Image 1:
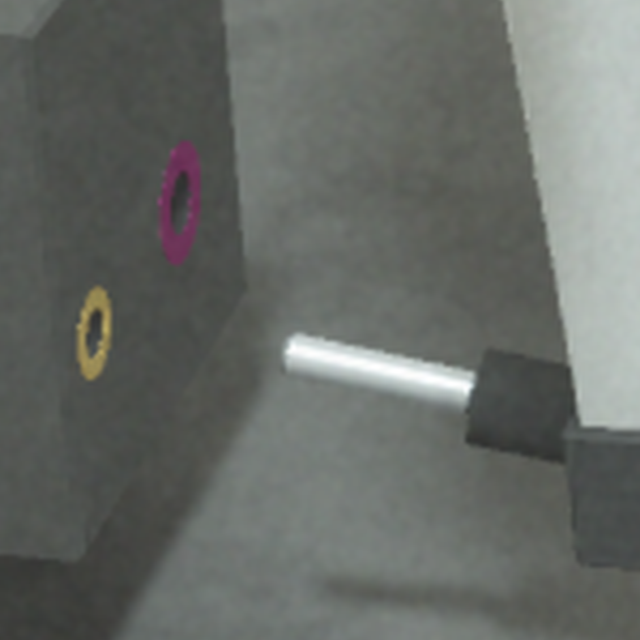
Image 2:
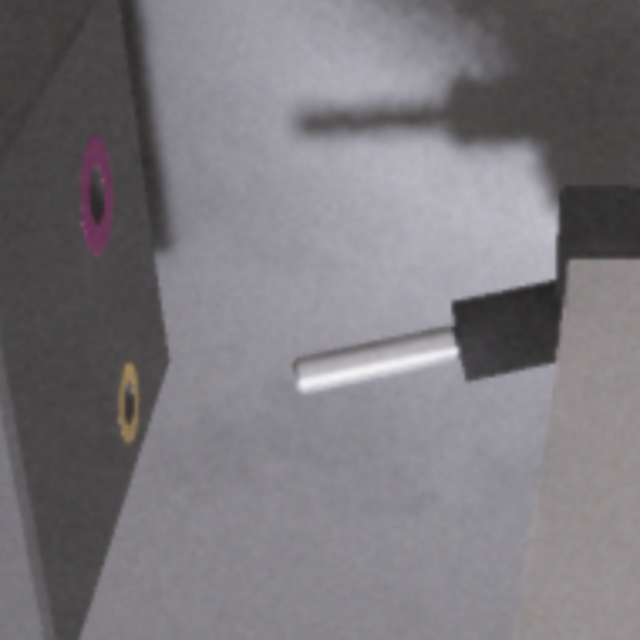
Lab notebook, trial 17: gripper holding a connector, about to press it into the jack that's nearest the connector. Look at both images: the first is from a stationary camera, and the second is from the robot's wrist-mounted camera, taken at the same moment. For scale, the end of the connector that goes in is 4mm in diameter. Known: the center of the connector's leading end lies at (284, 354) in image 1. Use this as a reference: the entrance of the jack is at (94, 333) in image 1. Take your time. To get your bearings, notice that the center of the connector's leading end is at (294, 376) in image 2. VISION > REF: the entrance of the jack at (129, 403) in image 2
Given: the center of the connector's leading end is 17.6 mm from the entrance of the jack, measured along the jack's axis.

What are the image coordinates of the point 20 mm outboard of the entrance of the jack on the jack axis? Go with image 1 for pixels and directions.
(304, 353)
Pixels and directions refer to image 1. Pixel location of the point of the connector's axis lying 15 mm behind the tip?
(444, 388)
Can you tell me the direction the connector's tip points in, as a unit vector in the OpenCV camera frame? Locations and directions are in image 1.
[-0.98, -0.21, 0.04]
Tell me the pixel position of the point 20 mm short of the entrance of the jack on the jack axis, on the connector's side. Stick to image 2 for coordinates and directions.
(317, 393)
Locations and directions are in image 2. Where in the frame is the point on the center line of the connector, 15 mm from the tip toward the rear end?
(432, 347)
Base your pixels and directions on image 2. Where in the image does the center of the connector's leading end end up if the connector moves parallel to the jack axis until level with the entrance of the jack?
(129, 385)
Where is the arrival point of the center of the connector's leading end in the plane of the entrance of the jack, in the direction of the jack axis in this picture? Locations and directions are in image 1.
(100, 336)
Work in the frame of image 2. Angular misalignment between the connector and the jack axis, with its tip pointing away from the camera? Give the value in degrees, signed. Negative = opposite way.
-6.4
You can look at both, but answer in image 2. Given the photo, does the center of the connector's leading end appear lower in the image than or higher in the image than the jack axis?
Higher
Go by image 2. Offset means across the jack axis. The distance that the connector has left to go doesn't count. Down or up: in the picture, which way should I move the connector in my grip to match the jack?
down
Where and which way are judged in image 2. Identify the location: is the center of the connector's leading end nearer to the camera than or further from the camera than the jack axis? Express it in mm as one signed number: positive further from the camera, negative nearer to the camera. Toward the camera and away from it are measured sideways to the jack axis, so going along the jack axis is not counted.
0
